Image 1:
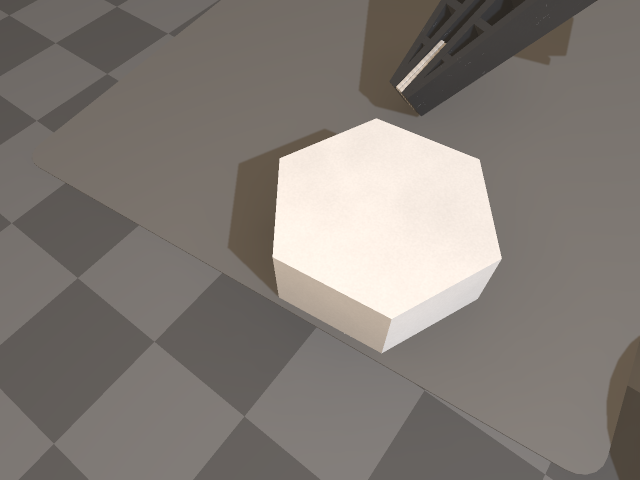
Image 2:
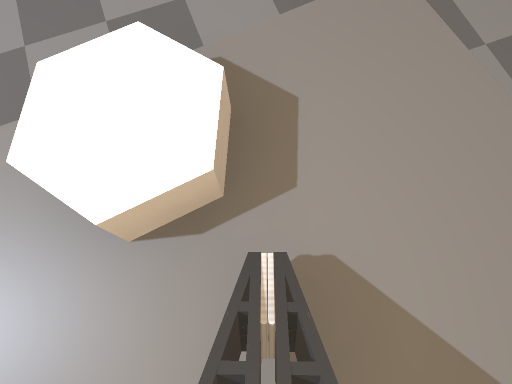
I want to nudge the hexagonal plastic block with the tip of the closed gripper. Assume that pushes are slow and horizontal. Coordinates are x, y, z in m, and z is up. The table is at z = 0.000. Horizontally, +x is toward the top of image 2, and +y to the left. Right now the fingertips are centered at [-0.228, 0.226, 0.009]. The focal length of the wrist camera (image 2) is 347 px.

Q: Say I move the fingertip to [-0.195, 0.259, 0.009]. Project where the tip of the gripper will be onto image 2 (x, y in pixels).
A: [177, 179]

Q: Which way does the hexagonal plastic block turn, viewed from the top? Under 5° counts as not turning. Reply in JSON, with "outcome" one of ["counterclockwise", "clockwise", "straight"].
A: {"outcome": "straight"}

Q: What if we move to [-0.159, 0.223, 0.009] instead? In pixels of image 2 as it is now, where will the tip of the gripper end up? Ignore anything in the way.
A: [274, 94]

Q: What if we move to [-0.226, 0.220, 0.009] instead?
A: [285, 263]
